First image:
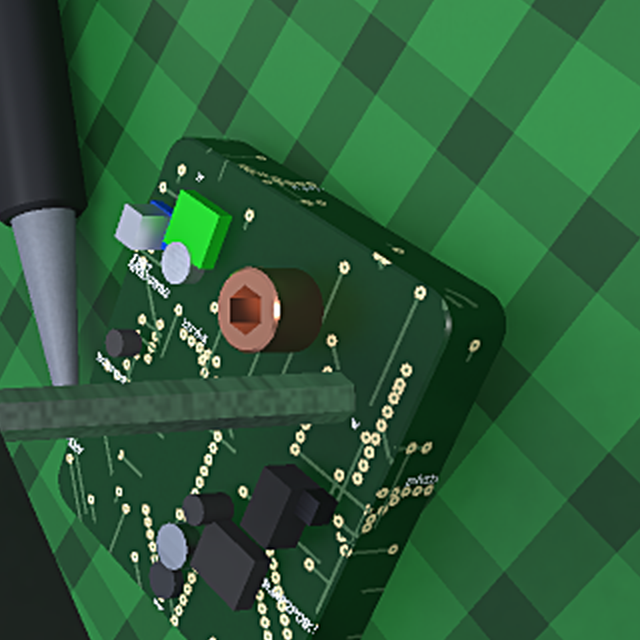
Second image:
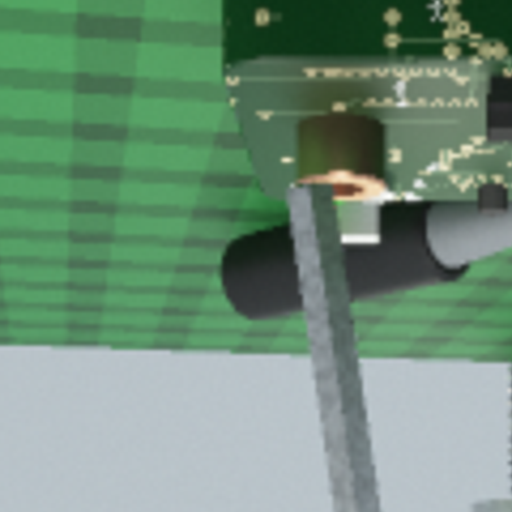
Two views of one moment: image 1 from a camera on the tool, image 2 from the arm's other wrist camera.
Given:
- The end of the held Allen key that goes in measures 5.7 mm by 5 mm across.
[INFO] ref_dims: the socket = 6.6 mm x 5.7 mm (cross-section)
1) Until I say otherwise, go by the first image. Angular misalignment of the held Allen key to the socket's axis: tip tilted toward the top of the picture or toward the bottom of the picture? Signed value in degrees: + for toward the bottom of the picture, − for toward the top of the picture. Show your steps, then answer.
Tip at (344, 396)
30 mm back along its center line: (95, 410)
If it were straight, that would be at (129, 403)
The difference has a component of 9.0 px toward the bottom of the picture
At about 9.45 px/mm, that's 9.0 / 9.45 = 1.0 mm
Its rear end leans asin(1.0 / 30) = 2° that way, so its tip points toward the top of the picture
Final answer: -2

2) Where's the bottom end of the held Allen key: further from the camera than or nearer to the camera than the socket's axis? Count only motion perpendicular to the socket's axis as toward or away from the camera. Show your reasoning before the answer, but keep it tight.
The first image: tip at (344, 396), socket at (245, 310)
The second image: tip at (309, 185), socket at (341, 189)
Let g be the gap along the axis, d the offset away from the first image's camera, and s the offset downward in the first image
s ≈ 10.6 mm
In the first image it looks -10.6 mm out along the axis: 0.73 g + 0.68 d - 0.03 s = -10.6
In the second image it looks -0.5 mm out along the axis: 0.96 g + 0.23 d - 0.15 s = -0.5
Solving: g = 6.4 mm, d = -22.0 mm
Final answer: Nearer

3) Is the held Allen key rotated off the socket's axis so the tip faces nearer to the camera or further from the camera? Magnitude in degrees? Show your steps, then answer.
If it were straight, the held Allen key would be seen about 44° from end-on
It's seen about 57° from end-on
Its rear end leans 57 - 44 = 13° further from the camera, so its tip points nearer to the camera
Final answer: Nearer, 13°

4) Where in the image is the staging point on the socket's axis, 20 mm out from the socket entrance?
(120, 309)

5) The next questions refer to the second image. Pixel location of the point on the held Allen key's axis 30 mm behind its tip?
(350, 459)

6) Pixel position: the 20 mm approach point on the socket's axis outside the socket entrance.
(340, 349)

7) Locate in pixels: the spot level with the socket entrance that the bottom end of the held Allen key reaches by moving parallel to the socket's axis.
(310, 125)

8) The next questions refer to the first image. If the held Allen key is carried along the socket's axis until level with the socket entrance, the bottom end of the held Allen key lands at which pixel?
(387, 395)

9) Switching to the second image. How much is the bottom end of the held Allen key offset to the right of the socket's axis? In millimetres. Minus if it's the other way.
-3.6

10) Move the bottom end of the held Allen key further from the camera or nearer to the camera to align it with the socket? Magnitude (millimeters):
Further, 24.5 mm
